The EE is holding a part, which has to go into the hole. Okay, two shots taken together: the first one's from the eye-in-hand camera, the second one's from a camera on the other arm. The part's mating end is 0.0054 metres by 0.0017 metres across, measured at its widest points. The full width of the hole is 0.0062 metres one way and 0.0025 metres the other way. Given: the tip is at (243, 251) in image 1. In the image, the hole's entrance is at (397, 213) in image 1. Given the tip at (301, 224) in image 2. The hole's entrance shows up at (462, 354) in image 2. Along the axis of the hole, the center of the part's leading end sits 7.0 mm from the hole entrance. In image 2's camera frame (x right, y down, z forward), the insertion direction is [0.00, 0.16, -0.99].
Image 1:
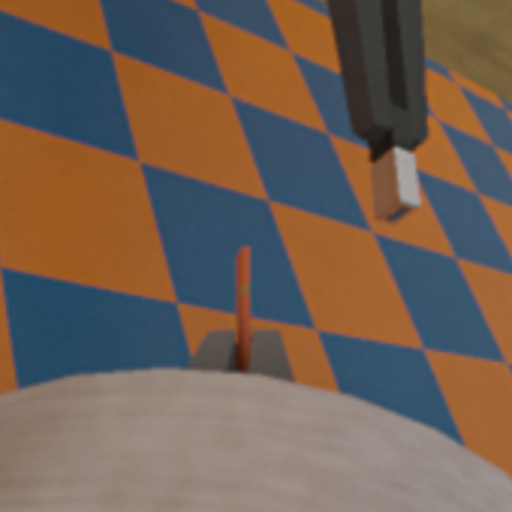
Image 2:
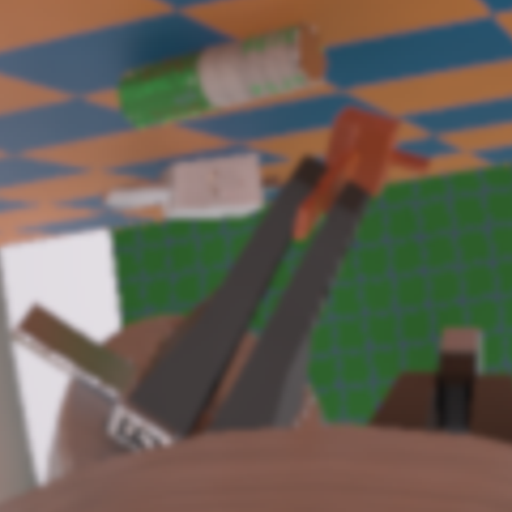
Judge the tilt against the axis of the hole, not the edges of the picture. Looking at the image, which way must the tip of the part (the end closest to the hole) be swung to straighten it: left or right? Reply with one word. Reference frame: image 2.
right
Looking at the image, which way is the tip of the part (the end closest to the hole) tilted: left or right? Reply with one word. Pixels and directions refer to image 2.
left
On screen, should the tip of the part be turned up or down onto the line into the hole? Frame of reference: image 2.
up
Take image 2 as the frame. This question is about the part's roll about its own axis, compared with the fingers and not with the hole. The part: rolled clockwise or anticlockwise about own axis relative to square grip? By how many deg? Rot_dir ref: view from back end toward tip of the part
Can't tell exactly from this view: somewhere between 38° clockwise and 6° clockwise. A closer look or another angle would help.
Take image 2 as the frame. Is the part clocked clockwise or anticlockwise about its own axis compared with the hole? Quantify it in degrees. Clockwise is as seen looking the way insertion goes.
Hard to tell from this view: somewhere between 5° anticlockwise and 37° anticlockwise. A closer look or another angle would help.
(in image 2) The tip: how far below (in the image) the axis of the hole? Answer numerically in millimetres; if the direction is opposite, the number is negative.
-20.8
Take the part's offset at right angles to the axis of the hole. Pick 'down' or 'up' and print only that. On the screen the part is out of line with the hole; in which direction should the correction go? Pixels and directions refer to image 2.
down
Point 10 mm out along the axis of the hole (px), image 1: (401, 252)
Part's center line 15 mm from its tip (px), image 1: (243, 315)
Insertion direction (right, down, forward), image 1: [-0.02, -0.84, 0.54]
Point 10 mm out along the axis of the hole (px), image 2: (464, 339)
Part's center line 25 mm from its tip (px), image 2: (328, 190)
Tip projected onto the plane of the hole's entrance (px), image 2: (294, 231)
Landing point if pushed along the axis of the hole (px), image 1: (243, 224)
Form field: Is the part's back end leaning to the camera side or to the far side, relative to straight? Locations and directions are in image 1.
The back end leans 6° to the far side.
